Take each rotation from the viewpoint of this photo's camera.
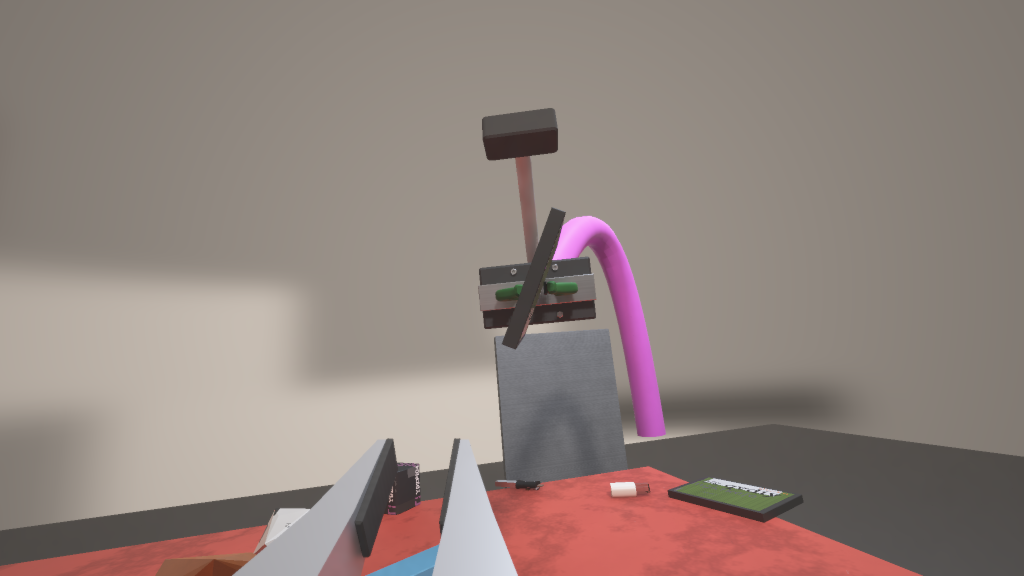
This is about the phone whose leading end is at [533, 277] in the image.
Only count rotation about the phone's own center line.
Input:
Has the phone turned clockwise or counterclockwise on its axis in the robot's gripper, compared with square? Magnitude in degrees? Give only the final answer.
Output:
Clockwise, 26°
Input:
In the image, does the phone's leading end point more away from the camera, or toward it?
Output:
Toward
